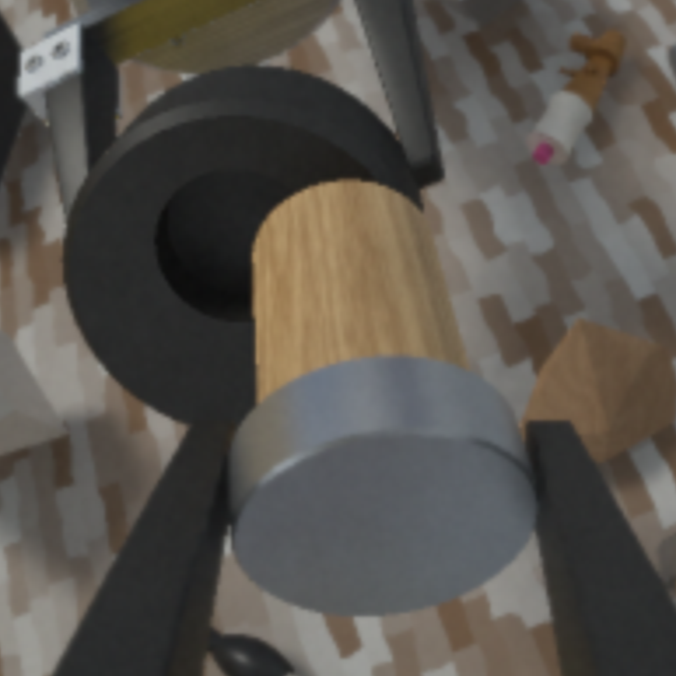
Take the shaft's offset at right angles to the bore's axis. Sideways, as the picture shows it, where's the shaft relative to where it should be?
Too far right

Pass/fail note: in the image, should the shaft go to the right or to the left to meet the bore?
To the left

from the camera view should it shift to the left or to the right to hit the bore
to the left

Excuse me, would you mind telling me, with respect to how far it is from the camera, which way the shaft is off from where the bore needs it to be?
Too near the camera

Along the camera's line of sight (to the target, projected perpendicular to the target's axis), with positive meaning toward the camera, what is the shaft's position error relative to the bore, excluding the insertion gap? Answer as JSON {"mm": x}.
{"mm": 8.7}

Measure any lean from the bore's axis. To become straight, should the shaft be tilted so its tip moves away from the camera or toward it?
It should be tilted so its tip moves away from the camera.

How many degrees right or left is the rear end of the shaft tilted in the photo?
10° right.

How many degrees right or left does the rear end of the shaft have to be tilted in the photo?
10° left.

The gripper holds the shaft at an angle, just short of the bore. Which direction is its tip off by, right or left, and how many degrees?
Left, 10 degrees
